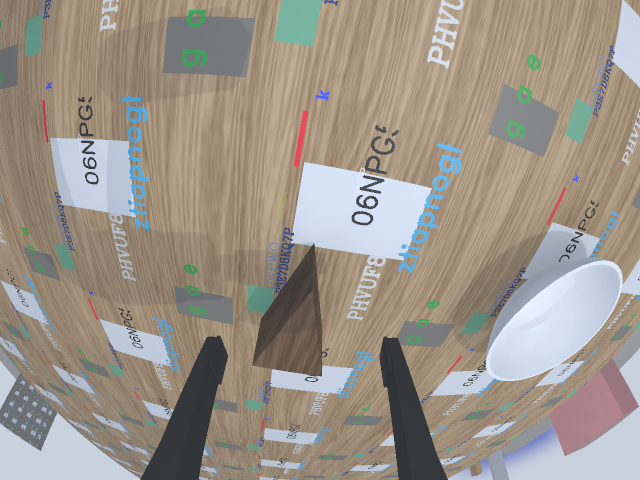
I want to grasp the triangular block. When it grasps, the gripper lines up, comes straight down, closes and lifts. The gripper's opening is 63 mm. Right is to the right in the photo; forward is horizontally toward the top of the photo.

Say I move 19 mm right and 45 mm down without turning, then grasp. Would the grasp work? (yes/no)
yes

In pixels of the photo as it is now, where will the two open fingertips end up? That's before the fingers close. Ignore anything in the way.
[281, 276] and [405, 274]

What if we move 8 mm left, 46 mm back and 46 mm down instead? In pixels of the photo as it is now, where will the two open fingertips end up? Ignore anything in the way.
[245, 330] and [348, 331]

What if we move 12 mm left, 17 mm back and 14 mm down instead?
[214, 342] and [345, 345]
